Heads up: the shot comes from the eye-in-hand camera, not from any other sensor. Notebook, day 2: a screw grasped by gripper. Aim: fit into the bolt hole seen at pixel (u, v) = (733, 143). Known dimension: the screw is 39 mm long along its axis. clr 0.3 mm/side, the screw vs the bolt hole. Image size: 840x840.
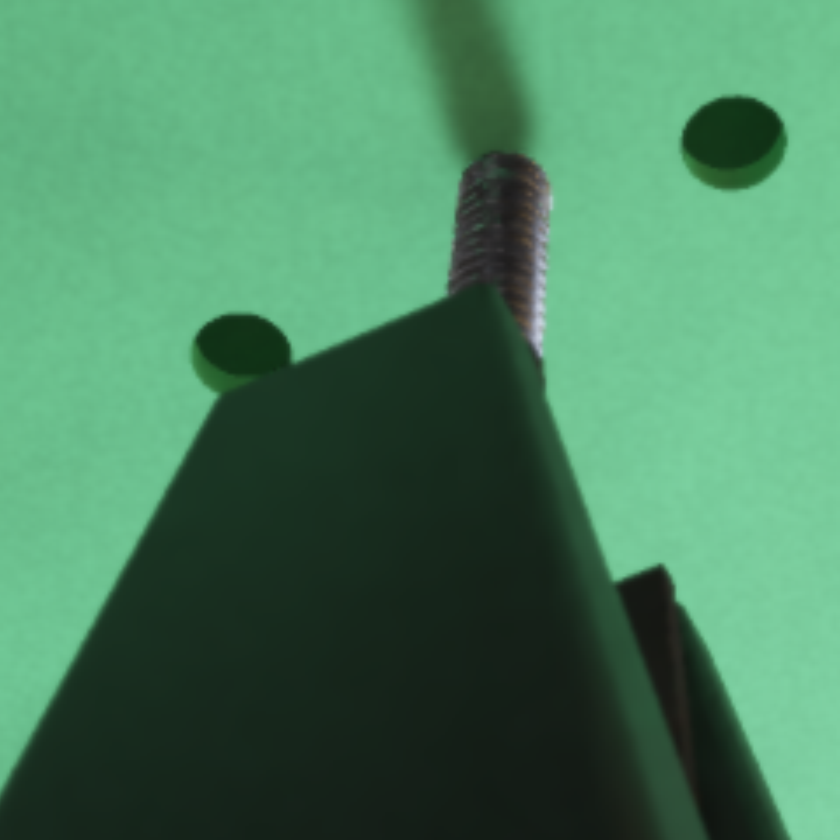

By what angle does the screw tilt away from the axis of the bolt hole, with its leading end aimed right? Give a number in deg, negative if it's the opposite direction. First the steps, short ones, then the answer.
Leading end at (505, 187)
10 mm back along its center line: (496, 292)
If it were straight, that would be at (508, 281)
The difference has a component of 13.5 px left
At about 20.43 px/mm, that's 13.5 / 20.43 = 0.7 mm
Its back end leans asin(0.7 / 10) = 4° that way, so its leading end points right
Final answer: +4

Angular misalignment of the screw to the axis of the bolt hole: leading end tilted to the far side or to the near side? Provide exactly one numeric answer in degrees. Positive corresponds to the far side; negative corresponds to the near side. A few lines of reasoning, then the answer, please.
If it were straight, the screw would be seen about 27° from end-on
It's seen about 31° from end-on
Its back end leans 31 - 27 = 4° to the far side, so its leading end points to the near side
Final answer: -4

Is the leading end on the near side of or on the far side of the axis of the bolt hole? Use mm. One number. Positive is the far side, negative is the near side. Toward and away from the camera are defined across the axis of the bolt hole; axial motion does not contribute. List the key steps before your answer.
Leading end at (505, 187), bolt hole at (733, 143)
Gap along the axis ≈ 1.2 mm
Pushed straight in, it lands at (504, 176)
Its miss has a component of 6.4 px to the far side
Scale that way ≈ 16.99 px/mm
Offset = 6.4 / 16.99 = 0.4 mm
Final answer: +0.4
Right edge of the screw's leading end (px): (551, 183)
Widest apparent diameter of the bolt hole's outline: 107 px
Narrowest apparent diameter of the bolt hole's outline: 94 px
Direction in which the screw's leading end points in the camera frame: [0.06, -0.52, 0.85]
